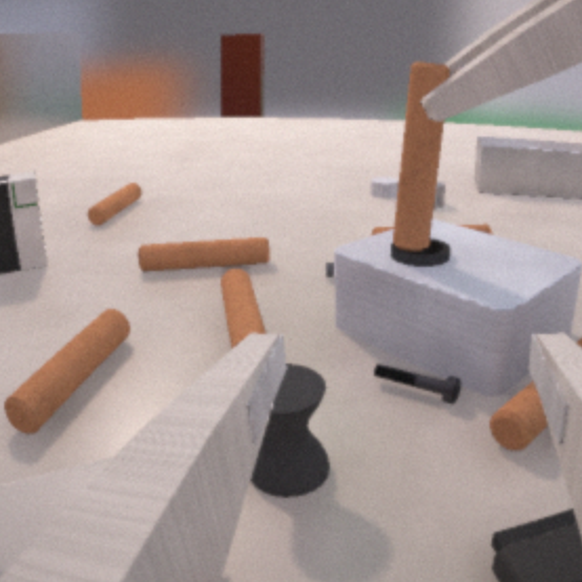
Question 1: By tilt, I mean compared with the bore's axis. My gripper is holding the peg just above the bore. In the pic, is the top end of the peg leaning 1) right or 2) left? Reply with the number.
1
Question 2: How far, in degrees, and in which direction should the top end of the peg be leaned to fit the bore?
4° to the left
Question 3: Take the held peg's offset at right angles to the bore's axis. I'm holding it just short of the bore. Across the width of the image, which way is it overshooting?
To the left.
